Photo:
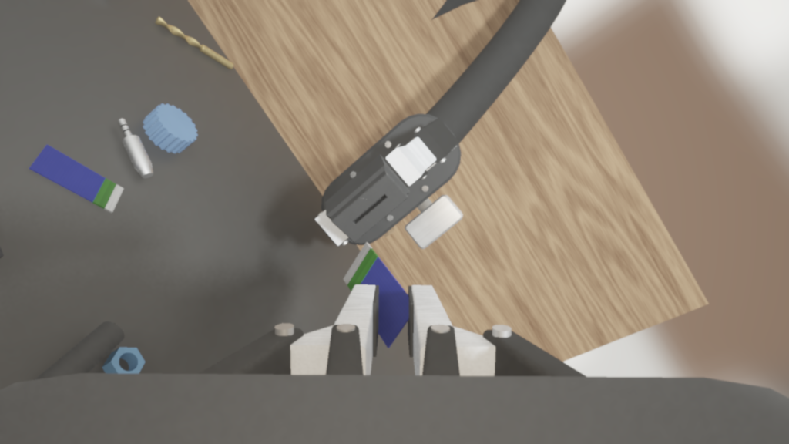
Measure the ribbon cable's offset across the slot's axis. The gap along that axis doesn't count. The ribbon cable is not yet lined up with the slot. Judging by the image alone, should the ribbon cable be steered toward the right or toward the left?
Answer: Toward the right

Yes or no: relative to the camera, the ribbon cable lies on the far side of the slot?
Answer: Yes

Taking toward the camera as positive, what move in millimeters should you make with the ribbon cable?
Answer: 7.2 mm

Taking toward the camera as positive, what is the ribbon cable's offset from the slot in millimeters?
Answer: -7.2 mm

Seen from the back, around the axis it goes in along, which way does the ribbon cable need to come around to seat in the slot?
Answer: Clockwise

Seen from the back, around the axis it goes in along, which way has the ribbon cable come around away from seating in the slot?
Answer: Counterclockwise

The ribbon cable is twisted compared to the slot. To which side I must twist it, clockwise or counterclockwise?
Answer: Clockwise

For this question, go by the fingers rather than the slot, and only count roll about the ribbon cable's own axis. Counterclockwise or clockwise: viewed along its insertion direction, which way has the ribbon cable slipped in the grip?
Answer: It has slipped clockwise in the grip.

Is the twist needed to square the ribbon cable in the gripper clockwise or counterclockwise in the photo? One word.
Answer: counterclockwise

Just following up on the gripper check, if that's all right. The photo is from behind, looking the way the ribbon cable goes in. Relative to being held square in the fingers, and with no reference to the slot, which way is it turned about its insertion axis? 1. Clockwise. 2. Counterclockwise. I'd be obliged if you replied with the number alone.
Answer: 1

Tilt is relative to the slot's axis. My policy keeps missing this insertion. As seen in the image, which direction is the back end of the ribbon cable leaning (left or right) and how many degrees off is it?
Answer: Right, 18 degrees

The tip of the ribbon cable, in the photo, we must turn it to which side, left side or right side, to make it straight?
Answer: right

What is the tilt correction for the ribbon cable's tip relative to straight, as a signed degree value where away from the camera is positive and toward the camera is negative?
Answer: +13°

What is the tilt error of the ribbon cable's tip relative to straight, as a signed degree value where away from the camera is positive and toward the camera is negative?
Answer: -13°
